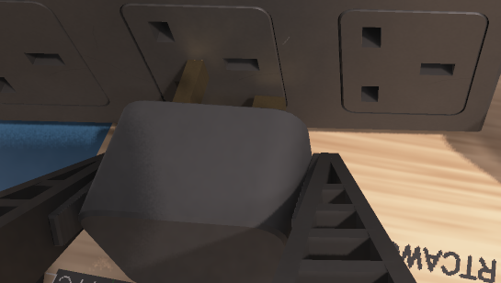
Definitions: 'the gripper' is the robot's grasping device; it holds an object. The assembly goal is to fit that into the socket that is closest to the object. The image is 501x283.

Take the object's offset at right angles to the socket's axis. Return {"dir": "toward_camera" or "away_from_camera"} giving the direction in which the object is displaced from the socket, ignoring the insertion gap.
{"dir": "away_from_camera"}
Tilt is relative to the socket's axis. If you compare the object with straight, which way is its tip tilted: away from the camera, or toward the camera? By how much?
Away from the camera, 2 degrees
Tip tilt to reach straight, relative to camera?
2° toward the camera.
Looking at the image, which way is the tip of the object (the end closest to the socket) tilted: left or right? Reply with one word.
right
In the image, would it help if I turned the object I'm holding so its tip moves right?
No
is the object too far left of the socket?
no
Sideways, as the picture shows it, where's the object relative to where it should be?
Too far right
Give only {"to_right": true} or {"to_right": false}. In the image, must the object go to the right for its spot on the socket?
{"to_right": false}
